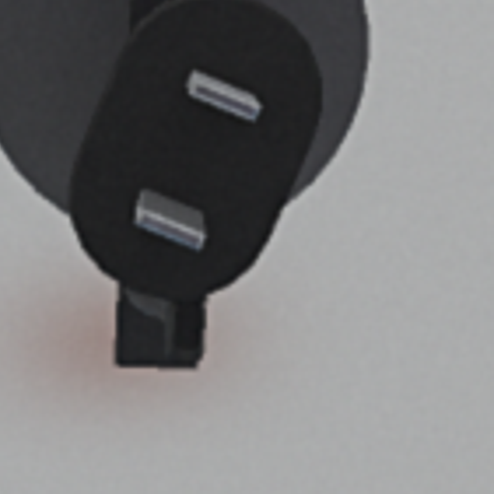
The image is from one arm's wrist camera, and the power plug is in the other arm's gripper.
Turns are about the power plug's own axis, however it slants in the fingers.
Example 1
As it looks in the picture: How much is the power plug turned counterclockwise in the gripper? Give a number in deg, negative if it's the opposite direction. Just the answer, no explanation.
-20
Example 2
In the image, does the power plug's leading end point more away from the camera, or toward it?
toward
